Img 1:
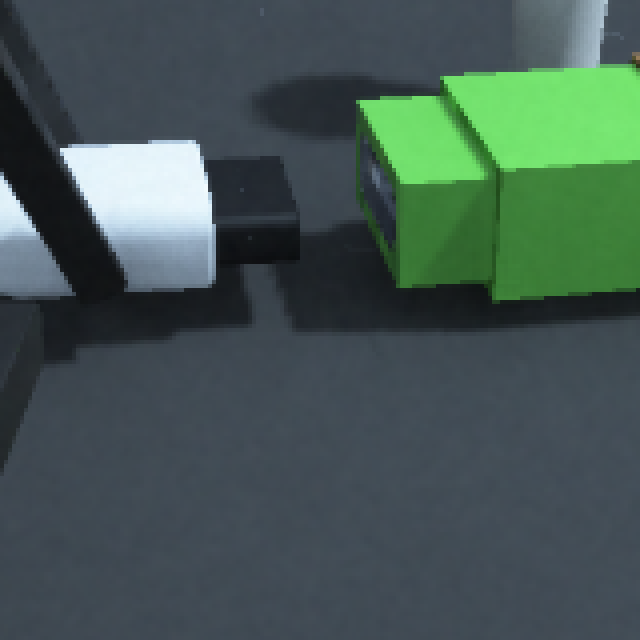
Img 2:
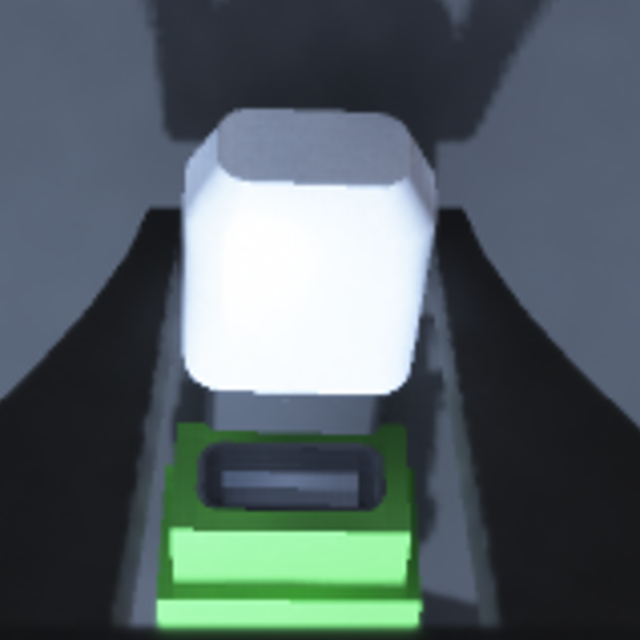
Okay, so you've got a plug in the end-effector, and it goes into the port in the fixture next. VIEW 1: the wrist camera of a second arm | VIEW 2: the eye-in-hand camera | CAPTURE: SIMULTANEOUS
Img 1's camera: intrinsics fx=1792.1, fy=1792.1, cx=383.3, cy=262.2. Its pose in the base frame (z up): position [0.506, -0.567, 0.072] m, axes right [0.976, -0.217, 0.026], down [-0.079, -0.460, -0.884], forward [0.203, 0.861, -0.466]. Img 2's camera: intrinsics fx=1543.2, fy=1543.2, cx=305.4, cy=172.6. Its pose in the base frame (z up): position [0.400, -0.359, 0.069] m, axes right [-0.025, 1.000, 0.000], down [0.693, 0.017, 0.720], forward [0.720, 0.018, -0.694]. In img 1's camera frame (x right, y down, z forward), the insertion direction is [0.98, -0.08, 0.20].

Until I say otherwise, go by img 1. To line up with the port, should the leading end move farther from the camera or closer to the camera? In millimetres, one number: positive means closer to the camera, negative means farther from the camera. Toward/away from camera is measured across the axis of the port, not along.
+0.6
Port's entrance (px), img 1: [377, 190]
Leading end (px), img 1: [289, 207]
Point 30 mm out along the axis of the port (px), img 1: [151, 207]
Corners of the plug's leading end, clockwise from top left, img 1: [279, 151], [301, 216], [300, 266], [279, 199]
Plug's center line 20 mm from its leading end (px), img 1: [137, 216]
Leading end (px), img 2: [292, 407]
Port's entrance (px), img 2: [291, 476]
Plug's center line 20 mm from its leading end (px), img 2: [302, 294]
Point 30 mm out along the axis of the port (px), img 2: [296, 315]
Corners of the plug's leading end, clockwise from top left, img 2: [205, 378], [379, 384], [381, 436], [202, 431]
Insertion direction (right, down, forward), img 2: [-0.02, 0.69, 0.72]
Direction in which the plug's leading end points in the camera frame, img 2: [-0.06, 0.69, 0.72]
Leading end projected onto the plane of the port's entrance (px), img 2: [290, 465]
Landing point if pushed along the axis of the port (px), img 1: [377, 200]

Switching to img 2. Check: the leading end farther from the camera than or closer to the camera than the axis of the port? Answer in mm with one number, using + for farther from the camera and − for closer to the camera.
+1.4

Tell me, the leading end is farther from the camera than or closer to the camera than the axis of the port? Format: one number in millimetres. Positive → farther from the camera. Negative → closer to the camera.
+1.4
